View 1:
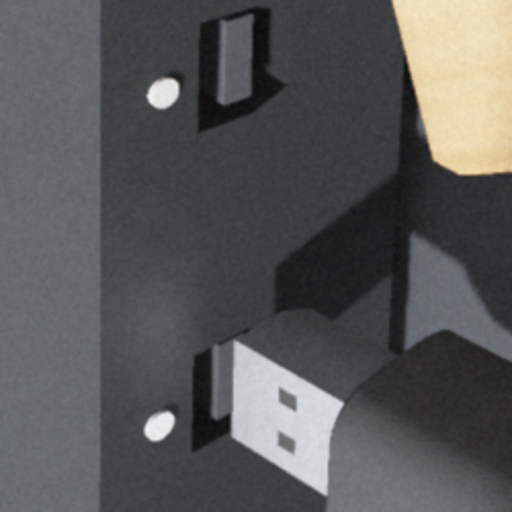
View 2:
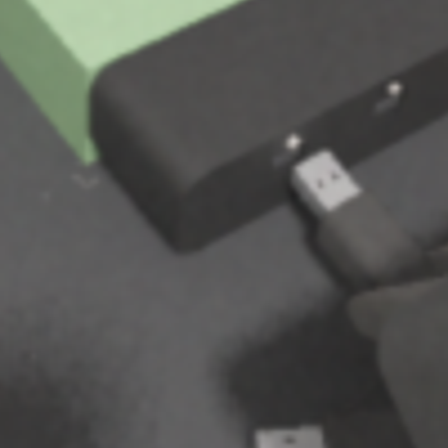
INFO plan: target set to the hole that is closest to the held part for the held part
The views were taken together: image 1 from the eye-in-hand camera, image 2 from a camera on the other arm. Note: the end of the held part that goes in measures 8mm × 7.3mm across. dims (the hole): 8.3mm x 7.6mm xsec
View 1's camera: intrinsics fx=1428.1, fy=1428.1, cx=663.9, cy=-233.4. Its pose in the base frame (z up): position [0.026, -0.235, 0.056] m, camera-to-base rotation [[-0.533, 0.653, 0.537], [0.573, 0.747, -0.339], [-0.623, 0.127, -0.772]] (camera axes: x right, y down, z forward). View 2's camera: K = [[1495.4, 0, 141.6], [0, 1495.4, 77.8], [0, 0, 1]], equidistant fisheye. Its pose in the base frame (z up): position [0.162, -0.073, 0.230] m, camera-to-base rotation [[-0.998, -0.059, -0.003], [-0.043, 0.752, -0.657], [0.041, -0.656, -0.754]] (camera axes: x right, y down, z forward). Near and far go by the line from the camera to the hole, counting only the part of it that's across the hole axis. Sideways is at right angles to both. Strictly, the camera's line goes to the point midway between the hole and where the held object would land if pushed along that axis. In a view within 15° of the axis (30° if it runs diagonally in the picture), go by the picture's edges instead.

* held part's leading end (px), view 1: (269, 362)
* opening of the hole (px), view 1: (236, 381)
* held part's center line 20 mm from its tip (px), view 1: (478, 483)
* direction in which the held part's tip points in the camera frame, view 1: [-0.84, -0.20, 0.50]
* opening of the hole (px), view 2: (288, 162)
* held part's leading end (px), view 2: (306, 168)
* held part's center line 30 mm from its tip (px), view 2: (398, 283)
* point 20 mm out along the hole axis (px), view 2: (351, 231)
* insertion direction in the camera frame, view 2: [-0.55, -0.64, 0.53]
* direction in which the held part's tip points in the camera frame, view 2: [-0.55, -0.71, 0.44]
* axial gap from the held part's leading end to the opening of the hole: 3 mm
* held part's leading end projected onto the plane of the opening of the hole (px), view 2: (298, 159)
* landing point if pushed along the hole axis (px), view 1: (248, 346)

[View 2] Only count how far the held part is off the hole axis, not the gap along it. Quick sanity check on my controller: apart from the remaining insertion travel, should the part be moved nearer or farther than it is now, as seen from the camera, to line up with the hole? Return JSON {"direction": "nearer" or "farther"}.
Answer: {"direction": "nearer"}

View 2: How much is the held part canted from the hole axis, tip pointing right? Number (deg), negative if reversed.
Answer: 3

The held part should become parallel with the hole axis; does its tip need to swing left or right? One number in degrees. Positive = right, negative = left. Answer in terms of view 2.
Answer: -3

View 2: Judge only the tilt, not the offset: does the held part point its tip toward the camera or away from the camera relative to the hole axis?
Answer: toward

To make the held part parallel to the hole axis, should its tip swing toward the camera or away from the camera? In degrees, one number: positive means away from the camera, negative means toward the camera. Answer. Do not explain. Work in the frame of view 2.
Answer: 6

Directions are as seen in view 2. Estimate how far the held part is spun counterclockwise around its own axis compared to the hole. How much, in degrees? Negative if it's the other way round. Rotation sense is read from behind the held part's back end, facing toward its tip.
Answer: 0
